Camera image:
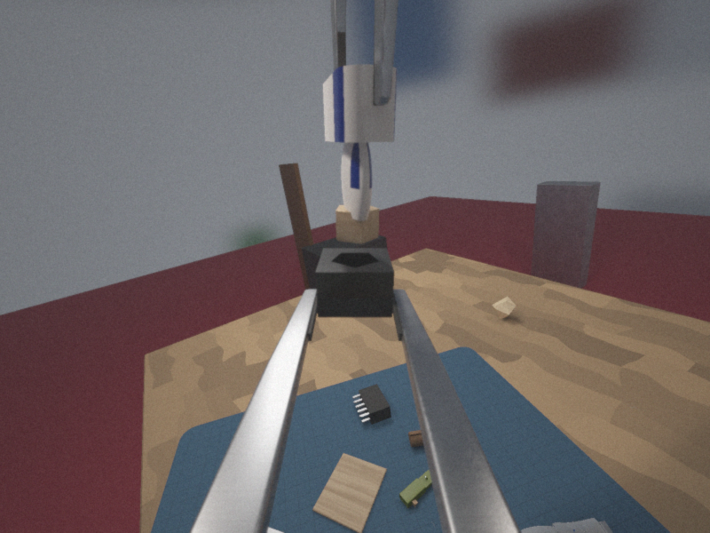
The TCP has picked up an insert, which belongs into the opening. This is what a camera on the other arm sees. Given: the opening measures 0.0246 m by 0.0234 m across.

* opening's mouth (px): (355, 258)
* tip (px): (356, 237)
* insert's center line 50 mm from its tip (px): (355, 134)
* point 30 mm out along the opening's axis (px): (355, 200)
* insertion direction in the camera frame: [0.00, 0.94, 0.35]
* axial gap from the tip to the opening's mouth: 9.6 mm
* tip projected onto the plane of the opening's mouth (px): (356, 254)

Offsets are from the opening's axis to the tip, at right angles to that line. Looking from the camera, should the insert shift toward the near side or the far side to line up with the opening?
Near side

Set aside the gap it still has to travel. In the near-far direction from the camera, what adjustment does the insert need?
Move it nearer the camera.

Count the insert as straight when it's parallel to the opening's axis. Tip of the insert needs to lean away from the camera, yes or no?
No

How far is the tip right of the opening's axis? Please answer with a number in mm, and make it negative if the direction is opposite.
0.7

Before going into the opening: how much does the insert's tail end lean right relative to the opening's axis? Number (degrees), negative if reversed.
0

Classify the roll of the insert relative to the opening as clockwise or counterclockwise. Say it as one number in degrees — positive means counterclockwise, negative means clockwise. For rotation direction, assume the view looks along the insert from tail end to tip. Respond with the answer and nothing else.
13

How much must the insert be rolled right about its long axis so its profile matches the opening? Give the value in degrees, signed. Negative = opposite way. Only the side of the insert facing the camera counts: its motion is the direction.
-13
